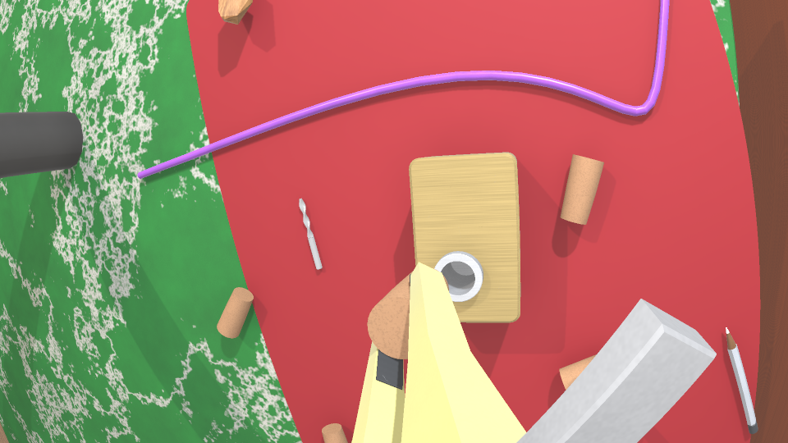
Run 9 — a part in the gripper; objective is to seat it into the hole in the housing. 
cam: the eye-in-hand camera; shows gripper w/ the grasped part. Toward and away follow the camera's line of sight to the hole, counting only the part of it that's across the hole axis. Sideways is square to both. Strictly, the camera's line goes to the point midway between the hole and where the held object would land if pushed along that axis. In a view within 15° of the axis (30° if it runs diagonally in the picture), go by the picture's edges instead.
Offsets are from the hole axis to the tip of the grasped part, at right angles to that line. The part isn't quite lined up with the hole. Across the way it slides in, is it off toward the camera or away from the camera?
toward
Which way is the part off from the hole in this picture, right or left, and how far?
Left, 10 mm
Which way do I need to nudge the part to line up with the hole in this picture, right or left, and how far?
Right, 10 mm
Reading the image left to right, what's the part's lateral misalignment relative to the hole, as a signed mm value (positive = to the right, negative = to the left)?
-10 mm
